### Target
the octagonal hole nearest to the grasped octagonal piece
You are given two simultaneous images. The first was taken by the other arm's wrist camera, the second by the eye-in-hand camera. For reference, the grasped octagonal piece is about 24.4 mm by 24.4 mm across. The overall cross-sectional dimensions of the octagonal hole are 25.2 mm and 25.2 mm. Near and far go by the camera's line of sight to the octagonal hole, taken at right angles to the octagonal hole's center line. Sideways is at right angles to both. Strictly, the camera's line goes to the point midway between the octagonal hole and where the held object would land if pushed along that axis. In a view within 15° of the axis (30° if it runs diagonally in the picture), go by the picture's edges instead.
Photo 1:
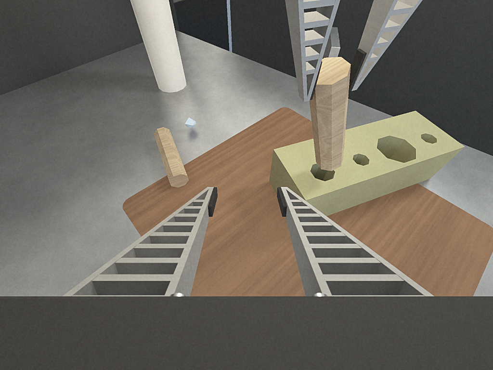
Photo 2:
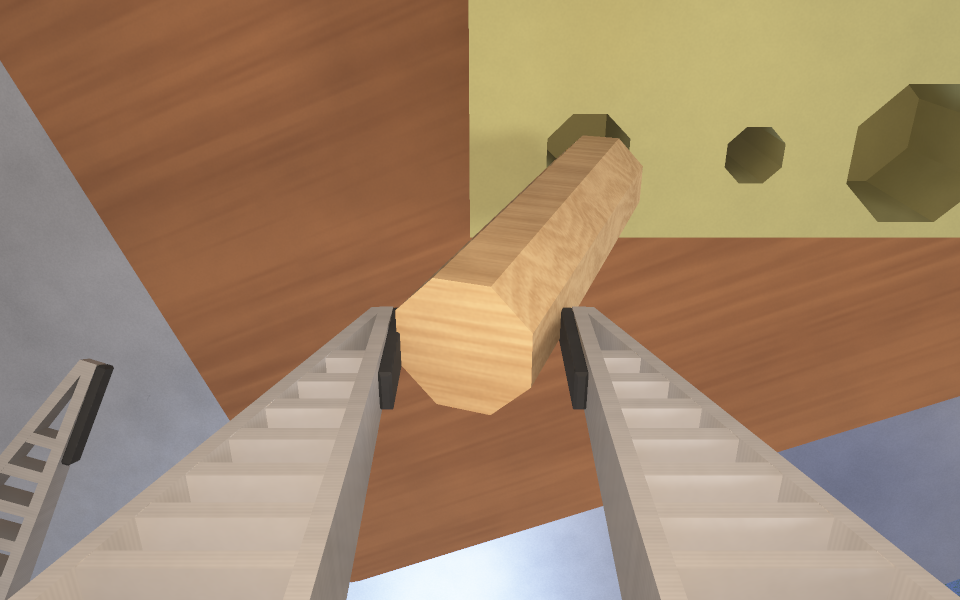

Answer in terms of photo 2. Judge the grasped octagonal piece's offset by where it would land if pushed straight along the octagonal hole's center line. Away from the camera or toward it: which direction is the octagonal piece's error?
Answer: Away from the camera.
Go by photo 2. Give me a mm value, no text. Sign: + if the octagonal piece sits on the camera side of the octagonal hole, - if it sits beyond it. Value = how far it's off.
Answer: -1.8
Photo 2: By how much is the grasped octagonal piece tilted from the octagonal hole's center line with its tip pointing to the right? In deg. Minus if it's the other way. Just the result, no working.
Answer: 18.1
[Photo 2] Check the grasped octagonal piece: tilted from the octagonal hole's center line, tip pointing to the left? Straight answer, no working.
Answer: No
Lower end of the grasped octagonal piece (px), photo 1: x=329, y=160
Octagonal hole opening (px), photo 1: x=322, y=171
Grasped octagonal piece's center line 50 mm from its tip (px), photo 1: x=328, y=127
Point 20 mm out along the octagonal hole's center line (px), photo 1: x=328, y=158
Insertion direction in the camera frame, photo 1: [0.00, 0.59, 0.80]
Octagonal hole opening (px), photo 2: x=587, y=155
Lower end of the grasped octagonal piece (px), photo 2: x=597, y=179
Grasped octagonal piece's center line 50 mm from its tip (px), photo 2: x=549, y=239
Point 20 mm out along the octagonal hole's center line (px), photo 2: x=596, y=173
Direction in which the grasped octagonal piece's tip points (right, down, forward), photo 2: [0.35, -0.41, 0.84]
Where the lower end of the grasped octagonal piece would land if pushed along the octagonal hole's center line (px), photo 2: x=588, y=161
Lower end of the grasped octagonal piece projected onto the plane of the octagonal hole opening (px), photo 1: x=323, y=172
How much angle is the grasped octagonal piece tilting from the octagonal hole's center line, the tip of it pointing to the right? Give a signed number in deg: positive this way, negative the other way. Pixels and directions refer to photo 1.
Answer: 12.6
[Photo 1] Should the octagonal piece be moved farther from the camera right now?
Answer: Yes
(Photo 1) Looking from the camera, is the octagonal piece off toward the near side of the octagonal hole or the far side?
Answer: Near side
